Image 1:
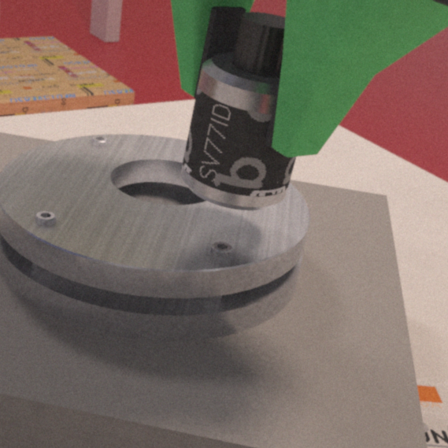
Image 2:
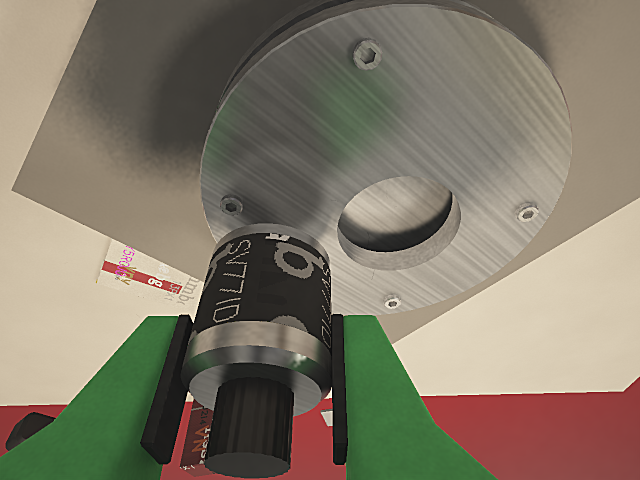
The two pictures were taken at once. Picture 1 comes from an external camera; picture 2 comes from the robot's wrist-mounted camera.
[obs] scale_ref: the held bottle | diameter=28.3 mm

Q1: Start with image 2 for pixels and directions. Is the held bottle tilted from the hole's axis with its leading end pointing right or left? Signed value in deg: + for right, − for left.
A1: +3

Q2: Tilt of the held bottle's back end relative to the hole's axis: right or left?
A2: Left

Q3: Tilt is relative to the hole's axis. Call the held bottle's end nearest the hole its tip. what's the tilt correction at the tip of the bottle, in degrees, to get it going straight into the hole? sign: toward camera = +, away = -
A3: -3°

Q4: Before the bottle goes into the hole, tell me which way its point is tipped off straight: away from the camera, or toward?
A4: Toward

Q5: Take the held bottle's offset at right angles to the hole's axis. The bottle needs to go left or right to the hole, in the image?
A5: Right

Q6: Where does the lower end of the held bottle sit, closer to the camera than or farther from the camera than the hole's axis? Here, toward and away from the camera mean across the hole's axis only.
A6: Closer

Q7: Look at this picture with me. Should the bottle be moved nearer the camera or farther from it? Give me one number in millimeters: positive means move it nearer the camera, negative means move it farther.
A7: -4.8 mm
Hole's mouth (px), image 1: (165, 180)
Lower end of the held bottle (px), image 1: (231, 189)
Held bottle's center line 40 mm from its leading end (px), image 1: (266, 41)
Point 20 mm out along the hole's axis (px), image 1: (172, 118)
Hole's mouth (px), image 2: (398, 228)
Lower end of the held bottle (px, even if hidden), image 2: (272, 260)
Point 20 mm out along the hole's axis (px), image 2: (413, 283)
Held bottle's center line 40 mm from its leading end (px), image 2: (251, 432)
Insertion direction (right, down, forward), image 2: [-0.04, -0.67, 0.74]
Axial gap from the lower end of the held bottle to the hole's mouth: 12.2 mm
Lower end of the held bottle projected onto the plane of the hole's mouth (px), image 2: (274, 227)
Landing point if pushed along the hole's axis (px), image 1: (225, 229)

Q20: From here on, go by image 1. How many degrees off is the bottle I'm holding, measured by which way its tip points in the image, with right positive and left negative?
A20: -4°

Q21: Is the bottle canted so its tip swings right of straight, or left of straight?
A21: Left

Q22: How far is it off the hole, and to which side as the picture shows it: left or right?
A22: 18.9 mm to the right

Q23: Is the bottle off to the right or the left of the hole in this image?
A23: The right
